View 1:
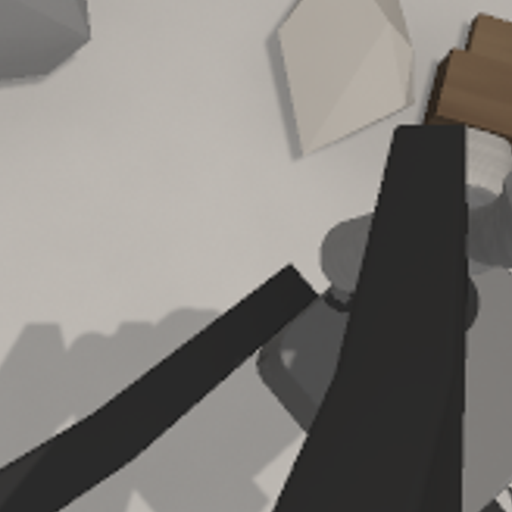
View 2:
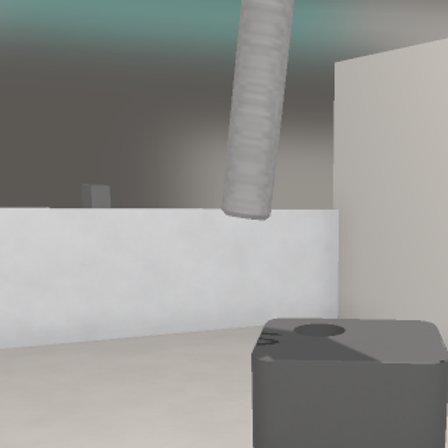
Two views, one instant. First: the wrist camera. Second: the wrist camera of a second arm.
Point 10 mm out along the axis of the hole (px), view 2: [320, 274]
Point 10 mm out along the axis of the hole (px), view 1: [457, 297]
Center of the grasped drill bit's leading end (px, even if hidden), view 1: [353, 255]
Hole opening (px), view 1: [442, 303]
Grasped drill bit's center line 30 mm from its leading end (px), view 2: [266, 17]
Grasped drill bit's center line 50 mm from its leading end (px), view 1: [504, 222]
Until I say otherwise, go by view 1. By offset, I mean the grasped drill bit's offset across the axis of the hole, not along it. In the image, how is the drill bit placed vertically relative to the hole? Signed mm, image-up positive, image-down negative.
+3.3 mm
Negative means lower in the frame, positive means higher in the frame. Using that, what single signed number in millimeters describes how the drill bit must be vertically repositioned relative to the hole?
-3.3 mm
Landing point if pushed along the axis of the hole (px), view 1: [332, 272]
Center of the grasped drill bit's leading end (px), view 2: [245, 217]
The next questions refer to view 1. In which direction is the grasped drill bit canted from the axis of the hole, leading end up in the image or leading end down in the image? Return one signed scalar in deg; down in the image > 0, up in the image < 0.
-2
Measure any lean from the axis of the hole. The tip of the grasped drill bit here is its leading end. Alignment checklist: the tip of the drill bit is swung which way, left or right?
left
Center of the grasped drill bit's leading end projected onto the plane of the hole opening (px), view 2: [248, 340]
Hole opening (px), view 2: [319, 330]
